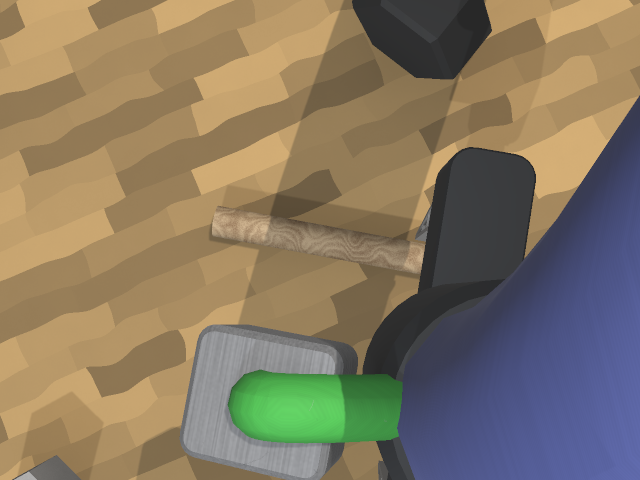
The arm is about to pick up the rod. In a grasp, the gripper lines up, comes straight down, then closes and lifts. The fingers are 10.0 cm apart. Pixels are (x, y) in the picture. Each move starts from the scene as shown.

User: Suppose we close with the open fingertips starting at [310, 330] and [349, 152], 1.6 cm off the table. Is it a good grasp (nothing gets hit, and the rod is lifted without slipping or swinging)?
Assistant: No.

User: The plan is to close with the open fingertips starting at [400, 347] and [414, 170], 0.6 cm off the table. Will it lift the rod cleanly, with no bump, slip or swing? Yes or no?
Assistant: Yes

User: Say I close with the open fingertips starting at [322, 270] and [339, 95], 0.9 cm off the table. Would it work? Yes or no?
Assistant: Yes

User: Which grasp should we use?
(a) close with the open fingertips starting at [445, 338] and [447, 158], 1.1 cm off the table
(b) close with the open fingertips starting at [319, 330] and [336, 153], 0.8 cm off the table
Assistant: (b)

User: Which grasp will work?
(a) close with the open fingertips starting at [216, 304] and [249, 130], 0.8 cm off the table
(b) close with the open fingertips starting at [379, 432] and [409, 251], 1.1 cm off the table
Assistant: (a)

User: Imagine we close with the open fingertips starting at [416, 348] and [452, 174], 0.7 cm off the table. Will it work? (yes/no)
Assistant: yes
